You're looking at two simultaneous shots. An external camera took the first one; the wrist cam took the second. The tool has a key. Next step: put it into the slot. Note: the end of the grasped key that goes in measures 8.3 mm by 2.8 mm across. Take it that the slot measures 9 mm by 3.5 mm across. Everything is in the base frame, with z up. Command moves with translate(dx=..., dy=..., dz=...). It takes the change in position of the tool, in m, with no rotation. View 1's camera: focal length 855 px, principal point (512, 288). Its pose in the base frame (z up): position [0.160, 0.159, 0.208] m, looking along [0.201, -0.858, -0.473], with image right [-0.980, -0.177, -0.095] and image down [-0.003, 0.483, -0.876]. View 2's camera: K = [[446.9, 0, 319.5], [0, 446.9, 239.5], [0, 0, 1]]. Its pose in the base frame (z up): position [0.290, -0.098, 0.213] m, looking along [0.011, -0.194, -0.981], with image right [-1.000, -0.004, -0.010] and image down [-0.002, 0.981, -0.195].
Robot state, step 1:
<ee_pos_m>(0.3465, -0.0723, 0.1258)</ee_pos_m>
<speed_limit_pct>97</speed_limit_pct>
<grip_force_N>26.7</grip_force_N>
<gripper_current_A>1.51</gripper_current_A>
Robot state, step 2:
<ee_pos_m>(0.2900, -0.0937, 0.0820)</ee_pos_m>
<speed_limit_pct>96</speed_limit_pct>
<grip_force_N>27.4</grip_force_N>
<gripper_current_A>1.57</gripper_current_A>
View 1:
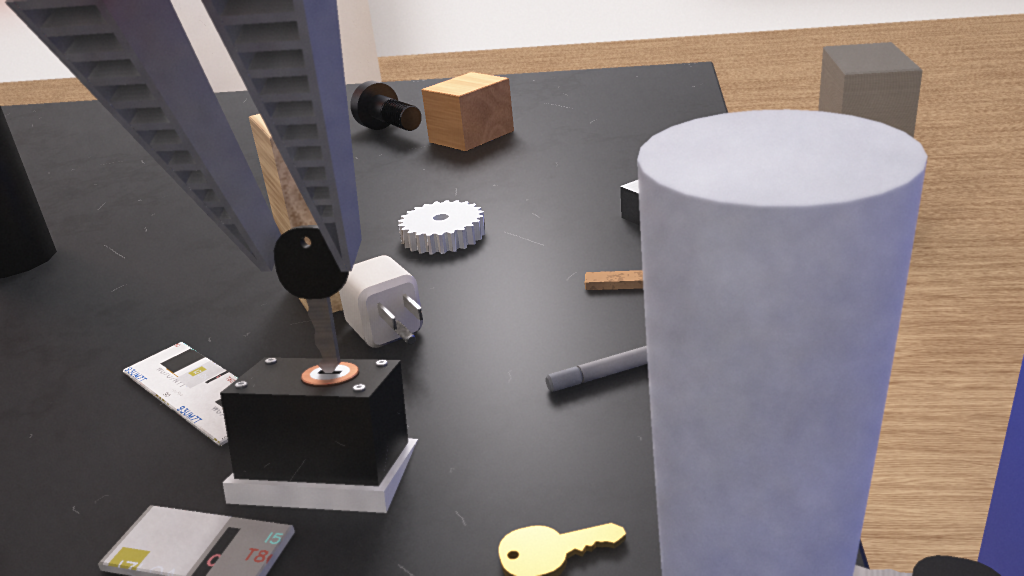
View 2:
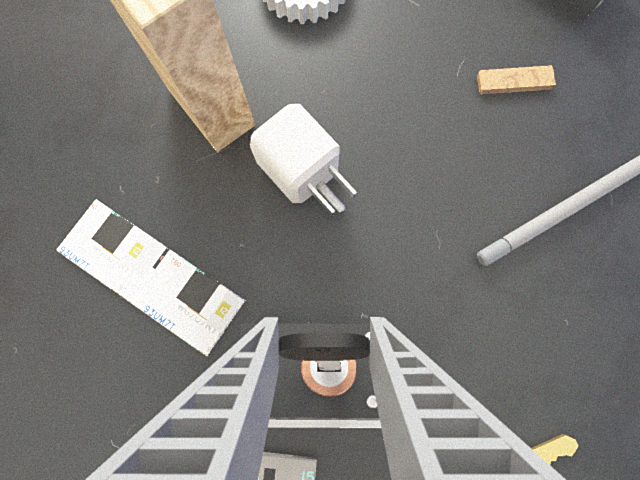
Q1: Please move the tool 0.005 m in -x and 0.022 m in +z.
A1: translate(dx=-0.0050, dy=0.0000, dz=0.0220)
